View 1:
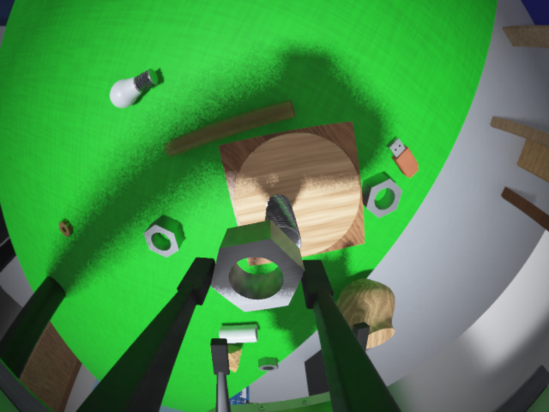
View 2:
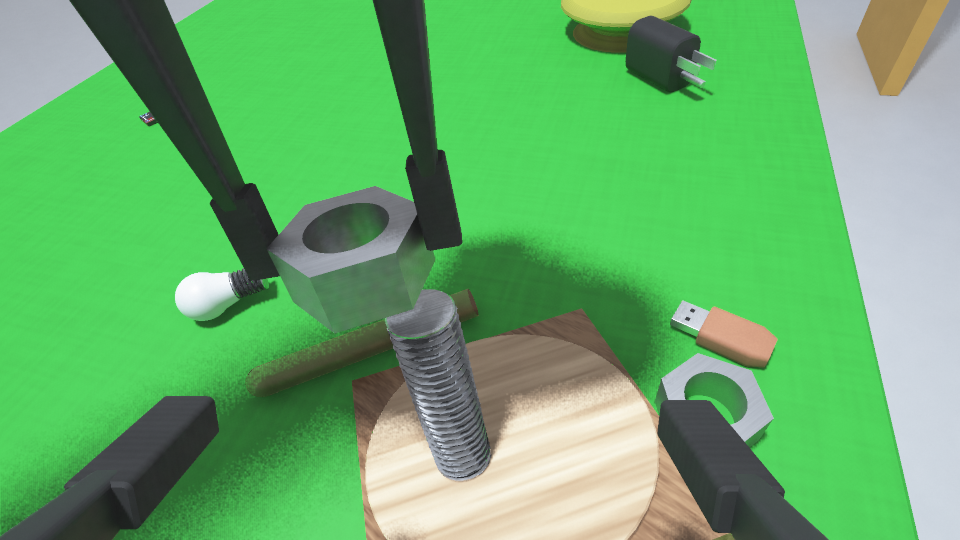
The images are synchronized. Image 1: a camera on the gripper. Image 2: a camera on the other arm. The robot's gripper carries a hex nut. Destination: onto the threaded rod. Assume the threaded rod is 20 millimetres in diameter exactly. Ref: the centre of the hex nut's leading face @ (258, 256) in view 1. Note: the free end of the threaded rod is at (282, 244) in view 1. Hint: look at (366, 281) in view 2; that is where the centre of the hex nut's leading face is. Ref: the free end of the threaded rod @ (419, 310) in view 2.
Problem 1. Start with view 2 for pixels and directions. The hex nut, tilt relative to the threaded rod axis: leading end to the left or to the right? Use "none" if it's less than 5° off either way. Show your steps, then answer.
Leading end at (366, 281)
10 mm back along its center line: (354, 250)
If it were straight, that would be at (354, 249)
The difference has a component of 0.1 px to the right
At about 4.21 px/mm, that's 0.1 / 4.21 = 0.0 mm
Its back end leans asin(0.0 / 10) = 0° that way
Final answer: none
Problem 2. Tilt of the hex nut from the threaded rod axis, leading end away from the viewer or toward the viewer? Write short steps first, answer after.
Leading end at (366, 281)
10 mm back along its center line: (354, 250)
If it were straight, that would be at (354, 249)
The difference has a component of 1.0 px toward the viewer
At about 2.07 px/mm, that's 1.0 / 2.07 = 0.5 mm
Its back end leans asin(0.5 / 10) = 3° that way, so its leading end points away from the viewer
Final answer: away
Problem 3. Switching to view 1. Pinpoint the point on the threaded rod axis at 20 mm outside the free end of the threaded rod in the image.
(284, 265)
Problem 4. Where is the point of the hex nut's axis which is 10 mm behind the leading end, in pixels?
(256, 269)
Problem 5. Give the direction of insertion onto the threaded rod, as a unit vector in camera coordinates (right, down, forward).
[-0.01, -0.28, 0.96]
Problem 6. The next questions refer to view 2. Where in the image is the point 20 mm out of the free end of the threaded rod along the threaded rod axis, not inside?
(401, 249)
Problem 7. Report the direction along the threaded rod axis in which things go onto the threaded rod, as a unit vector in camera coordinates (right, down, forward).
[0.16, 0.80, 0.58]
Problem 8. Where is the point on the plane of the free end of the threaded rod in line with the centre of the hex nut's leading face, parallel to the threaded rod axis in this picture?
(379, 317)
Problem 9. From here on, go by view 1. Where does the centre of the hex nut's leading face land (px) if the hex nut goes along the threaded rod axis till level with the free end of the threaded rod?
(259, 244)
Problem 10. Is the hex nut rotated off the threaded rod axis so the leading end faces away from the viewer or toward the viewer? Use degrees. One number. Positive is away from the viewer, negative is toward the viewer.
-3
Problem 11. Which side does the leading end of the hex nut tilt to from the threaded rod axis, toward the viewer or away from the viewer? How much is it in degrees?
3° toward
